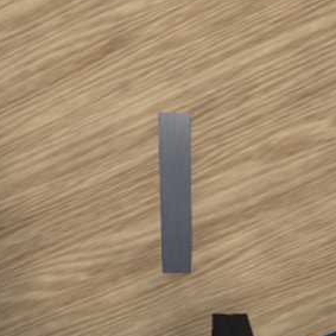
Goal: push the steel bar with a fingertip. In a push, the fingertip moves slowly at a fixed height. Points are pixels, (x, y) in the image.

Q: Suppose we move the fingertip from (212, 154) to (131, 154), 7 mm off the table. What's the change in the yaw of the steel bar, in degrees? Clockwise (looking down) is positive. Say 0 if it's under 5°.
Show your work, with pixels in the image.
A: In the image, it goes mostly left.
The center of mass is at (176, 195).
The push's line passes above the center of mass.
Pushing left, above the center of mass, turns it counterclockwise.
Answer: -39
